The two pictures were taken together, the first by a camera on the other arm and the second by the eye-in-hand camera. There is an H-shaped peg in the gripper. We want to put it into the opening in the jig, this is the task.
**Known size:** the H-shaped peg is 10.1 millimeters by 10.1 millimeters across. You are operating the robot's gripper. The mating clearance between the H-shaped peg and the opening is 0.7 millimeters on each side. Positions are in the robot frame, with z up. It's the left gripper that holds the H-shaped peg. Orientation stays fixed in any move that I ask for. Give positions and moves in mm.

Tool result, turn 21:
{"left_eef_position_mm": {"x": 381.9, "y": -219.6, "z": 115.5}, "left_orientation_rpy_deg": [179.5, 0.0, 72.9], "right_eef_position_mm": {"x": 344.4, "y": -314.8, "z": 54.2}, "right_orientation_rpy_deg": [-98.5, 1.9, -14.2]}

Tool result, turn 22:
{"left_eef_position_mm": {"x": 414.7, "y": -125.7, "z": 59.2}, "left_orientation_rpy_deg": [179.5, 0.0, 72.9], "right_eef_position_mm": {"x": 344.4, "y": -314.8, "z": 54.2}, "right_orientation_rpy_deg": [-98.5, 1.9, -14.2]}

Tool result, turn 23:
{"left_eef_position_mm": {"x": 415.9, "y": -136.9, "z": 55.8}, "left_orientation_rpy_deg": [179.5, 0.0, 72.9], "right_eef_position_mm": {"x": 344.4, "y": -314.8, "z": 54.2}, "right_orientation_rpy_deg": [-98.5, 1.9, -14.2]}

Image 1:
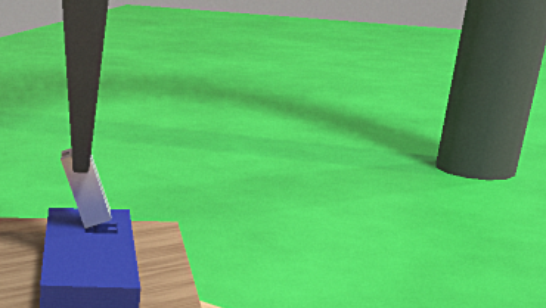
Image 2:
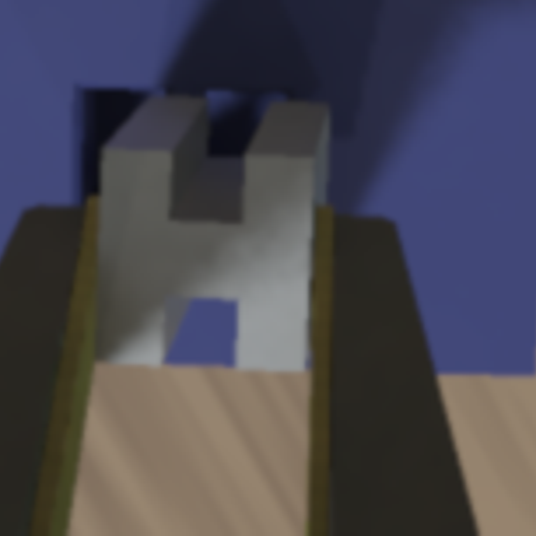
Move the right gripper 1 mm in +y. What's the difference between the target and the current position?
{"x": 0.0, "y": 1.0, "z": 0.0}

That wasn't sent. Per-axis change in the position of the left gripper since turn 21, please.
{"x": 34.0, "y": 82.7, "z": -59.7}

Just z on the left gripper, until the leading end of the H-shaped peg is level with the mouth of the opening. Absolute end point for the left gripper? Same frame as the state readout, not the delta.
{"x": 415.9, "y": -136.9, "z": 53.7}
